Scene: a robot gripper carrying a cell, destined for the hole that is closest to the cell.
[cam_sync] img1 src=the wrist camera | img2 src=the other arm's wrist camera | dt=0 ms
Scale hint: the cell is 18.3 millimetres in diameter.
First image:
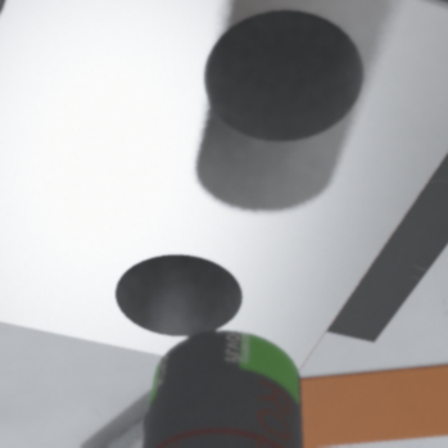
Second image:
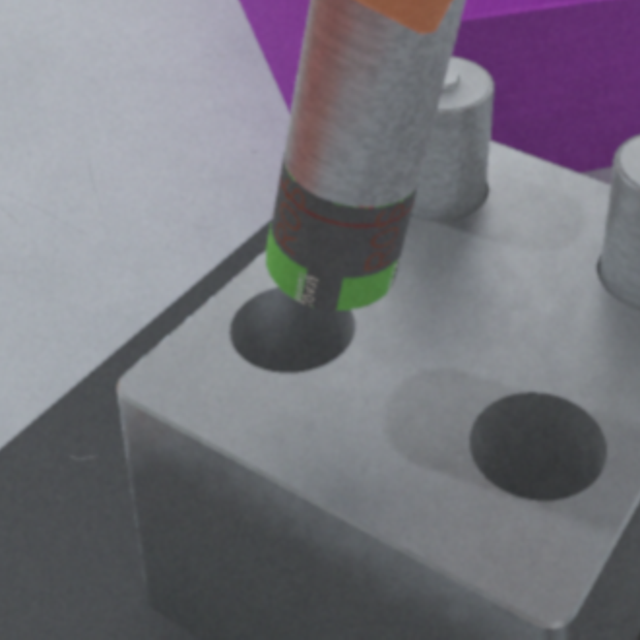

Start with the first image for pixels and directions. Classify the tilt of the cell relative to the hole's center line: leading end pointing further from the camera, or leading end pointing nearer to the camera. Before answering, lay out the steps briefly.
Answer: If it were straight, the cell would be seen about 56° from end-on
It's seen about 47° from end-on
Its rear end leans 56 - 47 = 9° nearer to the camera, so its leading end points further from the camera
Answer: further

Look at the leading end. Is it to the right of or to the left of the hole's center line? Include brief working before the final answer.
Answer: Leading end at (227, 383), hole at (178, 297)
Gap along the axis ≈ 20.4 mm
Pushed straight in, it lands at (229, 259)
Its miss has a component of 48.7 px to the right
Scale that way ≈ 6.8 px/mm
Offset = 48.7 / 6.8 = 7.2 mm
Answer: right

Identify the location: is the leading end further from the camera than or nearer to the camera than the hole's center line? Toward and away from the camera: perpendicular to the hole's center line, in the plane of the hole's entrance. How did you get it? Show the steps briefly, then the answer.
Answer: The first image: leading end at (227, 383), hole at (178, 297)
The second image: leading end at (330, 266), hole at (293, 327)
Let g be the gap along the axis, d the offset away from the first image's camera, and s the offset to the right in the first image
s ≈ 7.2 mm
In the first image it looks 10.0 mm out along the axis: 0.77 g + 0.63 d - 0.02 s = 10.0
In the second image it looks 5.5 mm across the axis (right is positive): -0.93 d - 0.37 s = 5.5
Solving: g = 20.4 mm, d = -8.8 mm
Answer: nearer
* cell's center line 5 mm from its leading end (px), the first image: (225, 415)
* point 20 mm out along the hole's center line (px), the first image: (169, 417)
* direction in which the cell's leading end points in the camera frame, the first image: [0.02, -0.48, 0.88]
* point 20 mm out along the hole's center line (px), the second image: (289, 225)
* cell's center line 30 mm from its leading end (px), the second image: (368, 88)
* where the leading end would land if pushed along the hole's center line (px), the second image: (332, 371)

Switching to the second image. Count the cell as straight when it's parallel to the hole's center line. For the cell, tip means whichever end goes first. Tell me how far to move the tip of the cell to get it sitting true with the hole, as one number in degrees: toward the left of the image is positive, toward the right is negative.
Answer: -10°

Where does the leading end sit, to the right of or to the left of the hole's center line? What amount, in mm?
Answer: right, 5.7 mm
